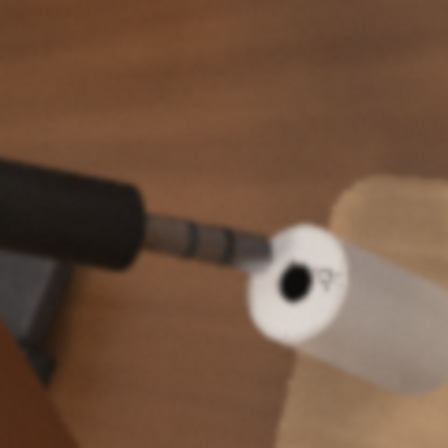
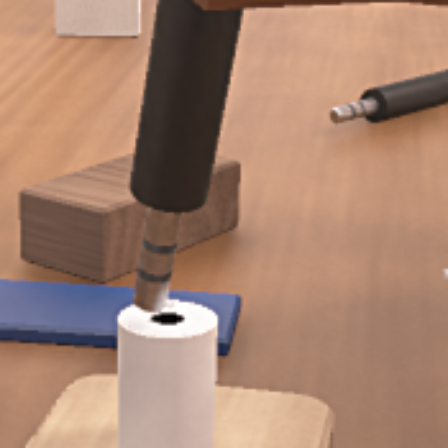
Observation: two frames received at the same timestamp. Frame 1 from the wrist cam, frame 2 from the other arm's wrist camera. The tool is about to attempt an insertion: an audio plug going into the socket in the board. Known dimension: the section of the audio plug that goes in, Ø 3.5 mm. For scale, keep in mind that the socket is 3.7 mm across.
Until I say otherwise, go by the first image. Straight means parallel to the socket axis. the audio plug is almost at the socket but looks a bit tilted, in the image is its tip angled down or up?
its tip is angled up.
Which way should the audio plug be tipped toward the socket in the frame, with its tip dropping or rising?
dropping
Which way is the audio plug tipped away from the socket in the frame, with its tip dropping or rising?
rising
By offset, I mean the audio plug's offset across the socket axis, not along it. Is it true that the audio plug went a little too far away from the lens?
Yes
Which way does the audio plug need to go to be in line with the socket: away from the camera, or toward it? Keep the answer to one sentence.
It needs to go toward the camera.
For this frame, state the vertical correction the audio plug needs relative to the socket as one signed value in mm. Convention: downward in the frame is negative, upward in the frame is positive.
-1.1 mm
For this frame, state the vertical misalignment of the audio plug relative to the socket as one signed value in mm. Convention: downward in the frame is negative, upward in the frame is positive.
+1.1 mm
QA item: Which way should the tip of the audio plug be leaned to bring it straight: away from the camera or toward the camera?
The tip should be leaned 9° away from the camera.
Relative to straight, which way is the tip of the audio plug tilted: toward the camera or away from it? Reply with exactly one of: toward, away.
toward
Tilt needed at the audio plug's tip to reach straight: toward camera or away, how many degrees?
Away, 9°
